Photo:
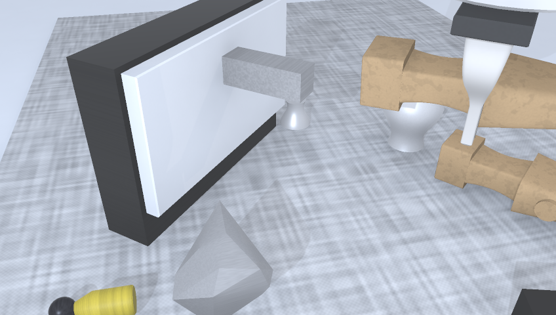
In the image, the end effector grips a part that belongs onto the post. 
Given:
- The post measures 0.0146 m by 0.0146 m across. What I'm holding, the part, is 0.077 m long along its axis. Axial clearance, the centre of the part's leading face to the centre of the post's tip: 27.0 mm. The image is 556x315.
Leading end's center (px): (368, 69)
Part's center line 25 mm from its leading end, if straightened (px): (425, 81)
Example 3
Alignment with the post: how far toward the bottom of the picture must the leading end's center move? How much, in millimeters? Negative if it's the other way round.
11.3
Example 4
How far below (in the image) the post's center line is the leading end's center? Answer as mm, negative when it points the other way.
-11.3
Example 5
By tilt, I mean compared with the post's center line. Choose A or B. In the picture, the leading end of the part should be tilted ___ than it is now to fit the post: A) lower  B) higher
B
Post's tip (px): (307, 82)
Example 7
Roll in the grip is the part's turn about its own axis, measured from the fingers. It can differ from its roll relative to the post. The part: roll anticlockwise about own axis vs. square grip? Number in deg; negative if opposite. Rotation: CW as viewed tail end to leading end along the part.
0
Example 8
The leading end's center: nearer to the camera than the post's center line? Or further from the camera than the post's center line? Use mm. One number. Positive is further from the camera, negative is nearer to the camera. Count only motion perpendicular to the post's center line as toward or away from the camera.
-1.2
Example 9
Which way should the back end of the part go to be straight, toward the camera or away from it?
Toward the camera, by 2°.
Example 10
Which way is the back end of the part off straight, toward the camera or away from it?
Away from the camera, by 2°.
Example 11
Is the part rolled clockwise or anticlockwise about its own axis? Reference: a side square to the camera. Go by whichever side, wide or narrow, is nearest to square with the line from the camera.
Anticlockwise
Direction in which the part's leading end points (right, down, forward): [-0.91, -0.20, 0.36]
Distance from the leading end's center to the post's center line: 11.4 mm
